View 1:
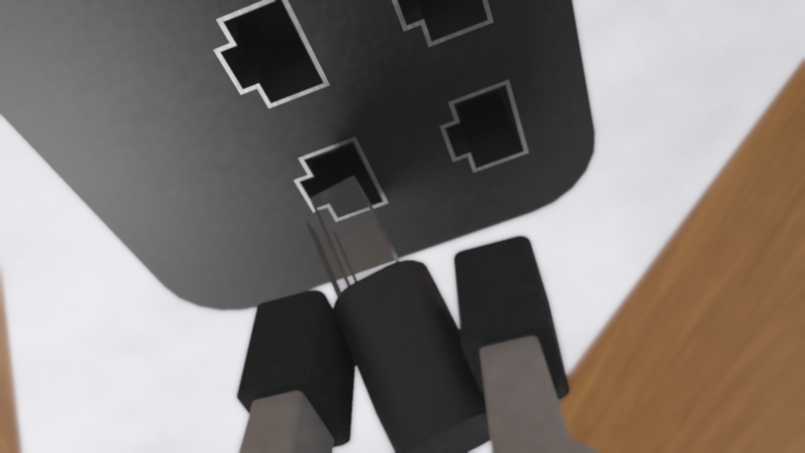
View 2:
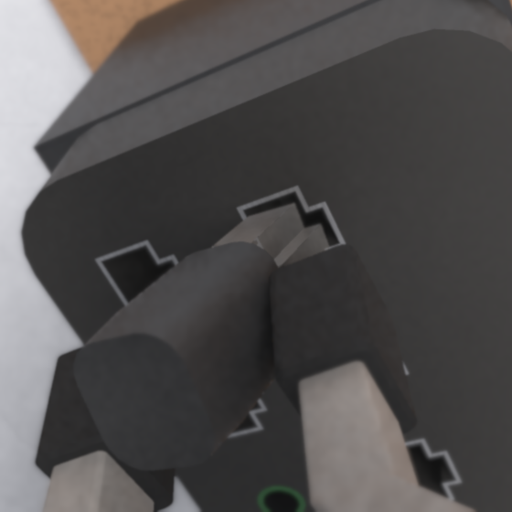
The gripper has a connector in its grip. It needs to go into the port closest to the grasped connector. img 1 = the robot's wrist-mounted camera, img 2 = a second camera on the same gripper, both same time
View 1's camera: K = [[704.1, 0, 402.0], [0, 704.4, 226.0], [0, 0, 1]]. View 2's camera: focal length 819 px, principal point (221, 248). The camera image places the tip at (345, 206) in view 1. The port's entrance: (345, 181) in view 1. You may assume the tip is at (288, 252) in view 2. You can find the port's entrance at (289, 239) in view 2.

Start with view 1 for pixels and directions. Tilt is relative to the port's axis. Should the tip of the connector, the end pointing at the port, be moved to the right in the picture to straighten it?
Yes
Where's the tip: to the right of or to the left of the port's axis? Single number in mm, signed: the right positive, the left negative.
0
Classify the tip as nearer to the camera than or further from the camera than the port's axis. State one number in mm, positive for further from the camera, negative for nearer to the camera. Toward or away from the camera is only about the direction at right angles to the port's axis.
1
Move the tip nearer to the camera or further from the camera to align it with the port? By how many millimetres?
Nearer, 1 mm
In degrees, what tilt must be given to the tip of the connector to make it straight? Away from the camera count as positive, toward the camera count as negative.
+11.5°
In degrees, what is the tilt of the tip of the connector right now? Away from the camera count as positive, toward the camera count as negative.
-11.5°
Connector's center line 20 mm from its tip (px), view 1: (400, 326)
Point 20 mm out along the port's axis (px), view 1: (360, 286)
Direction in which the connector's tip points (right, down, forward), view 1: [-0.39, -0.76, 0.52]
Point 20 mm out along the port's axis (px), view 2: (271, 336)
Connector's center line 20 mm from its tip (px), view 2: (219, 323)
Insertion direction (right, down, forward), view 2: [0.17, -0.53, 0.83]
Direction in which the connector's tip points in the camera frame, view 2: [0.42, -0.36, 0.83]
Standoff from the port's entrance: 4 mm
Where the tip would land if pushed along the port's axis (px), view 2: (292, 233)
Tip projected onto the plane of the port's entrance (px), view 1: (342, 186)
